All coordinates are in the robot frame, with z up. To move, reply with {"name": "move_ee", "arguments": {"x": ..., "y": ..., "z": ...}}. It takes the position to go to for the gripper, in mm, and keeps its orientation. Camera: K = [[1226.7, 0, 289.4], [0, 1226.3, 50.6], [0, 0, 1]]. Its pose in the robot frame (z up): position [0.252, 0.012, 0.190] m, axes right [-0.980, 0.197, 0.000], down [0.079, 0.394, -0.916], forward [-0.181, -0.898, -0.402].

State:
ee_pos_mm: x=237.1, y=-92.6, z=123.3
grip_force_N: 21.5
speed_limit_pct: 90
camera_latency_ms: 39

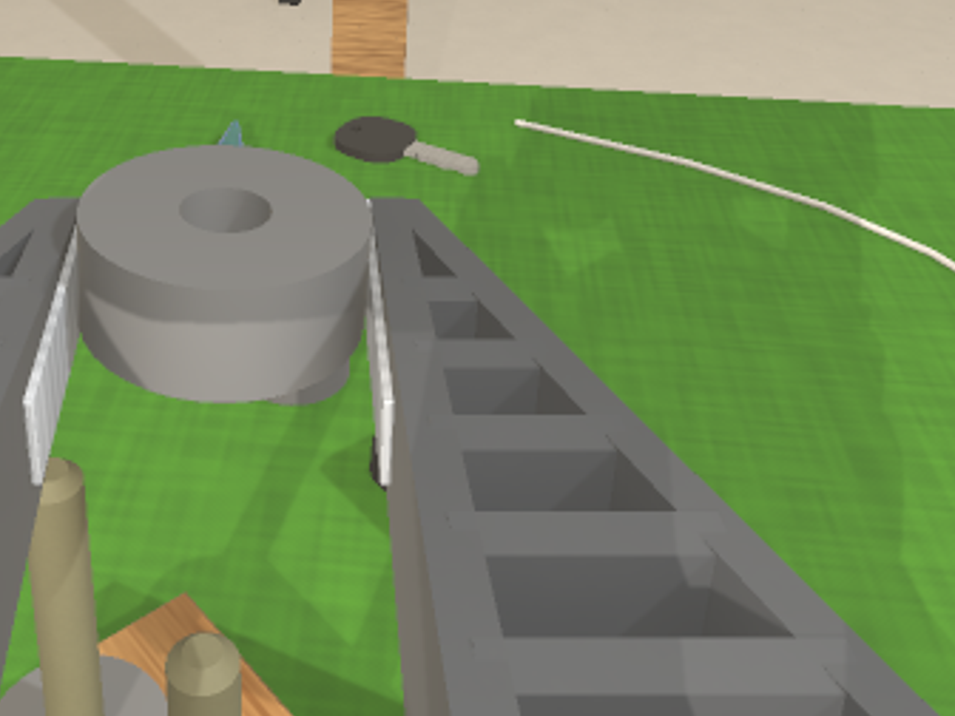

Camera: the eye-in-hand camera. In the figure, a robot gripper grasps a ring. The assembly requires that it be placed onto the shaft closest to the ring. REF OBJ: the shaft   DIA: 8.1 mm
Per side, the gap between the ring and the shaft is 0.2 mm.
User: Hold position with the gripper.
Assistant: {"name": "move_ee", "arguments": {"x": 237.1, "y": -92.6, "z": 123.3}}
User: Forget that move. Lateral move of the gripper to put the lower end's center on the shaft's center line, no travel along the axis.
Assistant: {"name": "move_ee", "arguments": {"x": 240.4, "y": -90.6, "z": 123.3}}
